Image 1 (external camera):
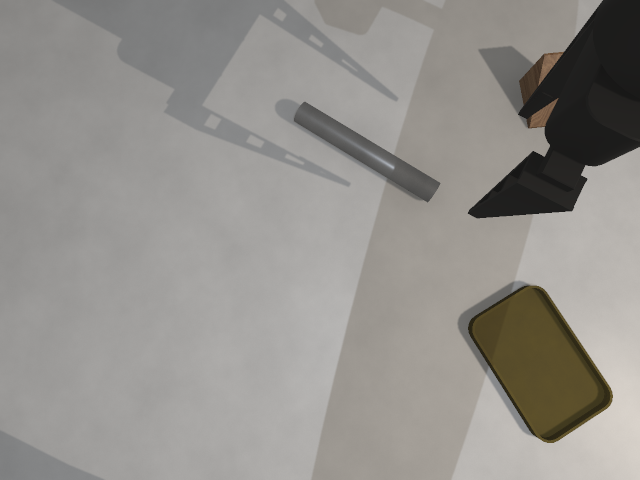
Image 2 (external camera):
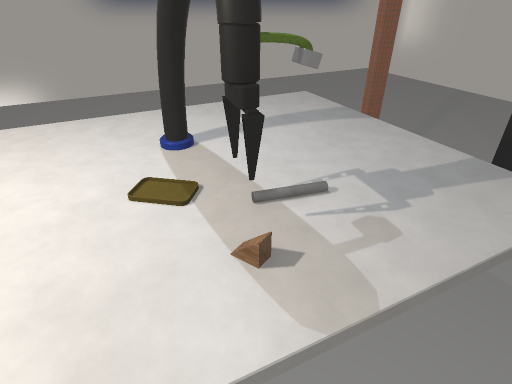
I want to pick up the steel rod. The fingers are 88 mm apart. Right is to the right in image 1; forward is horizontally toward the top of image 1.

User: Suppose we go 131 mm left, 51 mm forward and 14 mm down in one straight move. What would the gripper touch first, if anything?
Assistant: Nothing
